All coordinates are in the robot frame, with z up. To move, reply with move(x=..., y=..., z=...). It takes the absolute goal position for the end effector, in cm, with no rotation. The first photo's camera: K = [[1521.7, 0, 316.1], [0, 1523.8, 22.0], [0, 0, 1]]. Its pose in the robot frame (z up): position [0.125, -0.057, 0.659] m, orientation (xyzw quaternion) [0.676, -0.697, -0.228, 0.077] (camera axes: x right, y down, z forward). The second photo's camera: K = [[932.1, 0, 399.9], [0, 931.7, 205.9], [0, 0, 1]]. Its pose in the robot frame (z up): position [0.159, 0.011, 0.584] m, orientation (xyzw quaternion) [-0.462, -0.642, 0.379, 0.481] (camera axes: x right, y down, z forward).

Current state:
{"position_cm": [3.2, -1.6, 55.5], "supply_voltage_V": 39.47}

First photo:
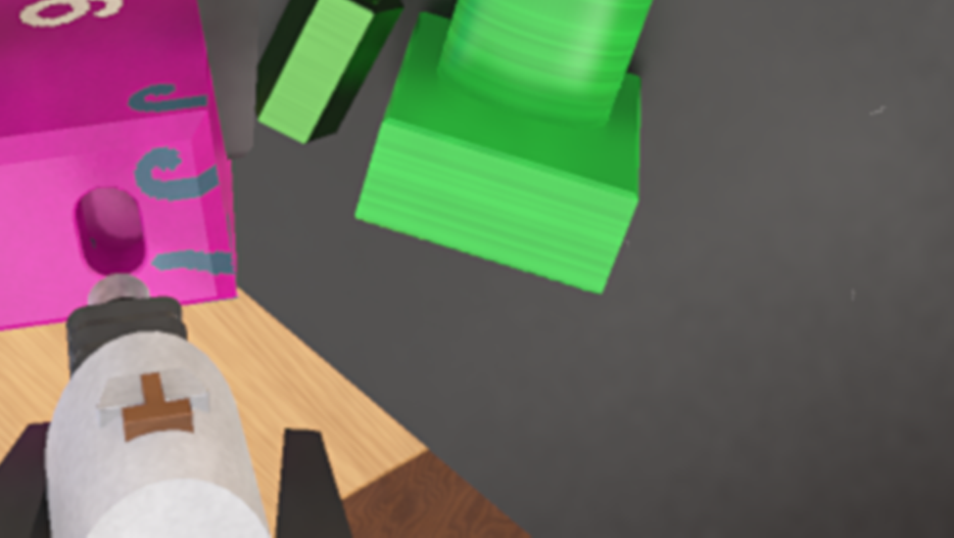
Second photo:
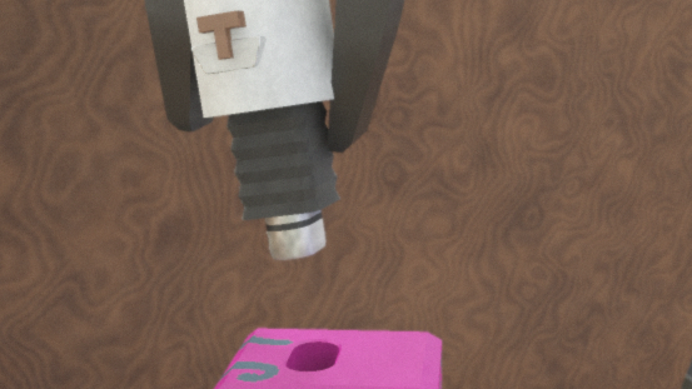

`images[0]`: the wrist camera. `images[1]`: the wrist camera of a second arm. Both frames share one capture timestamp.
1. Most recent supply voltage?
39.47 V

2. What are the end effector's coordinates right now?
[3.2, -1.6, 55.5]

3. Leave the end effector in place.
move(x=3.2, y=-1.6, z=55.5)
